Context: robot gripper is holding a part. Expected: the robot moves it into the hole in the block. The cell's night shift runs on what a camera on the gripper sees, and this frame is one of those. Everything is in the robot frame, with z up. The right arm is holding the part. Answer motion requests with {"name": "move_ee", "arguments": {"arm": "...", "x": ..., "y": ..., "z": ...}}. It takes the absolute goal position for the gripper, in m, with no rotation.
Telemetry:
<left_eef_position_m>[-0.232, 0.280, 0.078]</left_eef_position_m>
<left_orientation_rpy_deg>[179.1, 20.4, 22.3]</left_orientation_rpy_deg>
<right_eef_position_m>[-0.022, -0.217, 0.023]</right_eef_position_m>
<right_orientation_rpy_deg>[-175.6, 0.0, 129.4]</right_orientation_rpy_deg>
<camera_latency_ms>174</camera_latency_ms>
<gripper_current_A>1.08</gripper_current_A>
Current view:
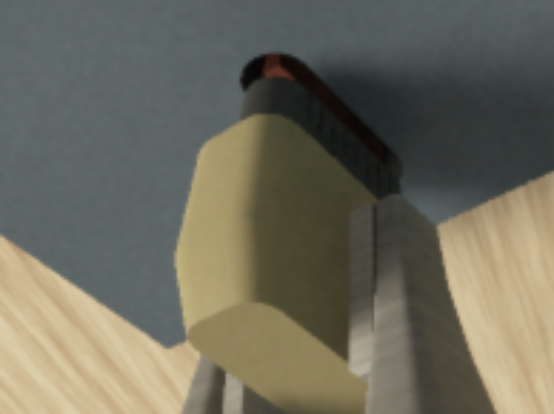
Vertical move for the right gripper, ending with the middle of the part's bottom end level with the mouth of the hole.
{"name": "move_ee", "arguments": {"arm": "right", "x": -0.022, "y": -0.217, "z": 0.021}}

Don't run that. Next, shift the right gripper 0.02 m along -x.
{"name": "move_ee", "arguments": {"arm": "right", "x": -0.042, "y": -0.217, "z": 0.023}}

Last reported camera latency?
174 ms
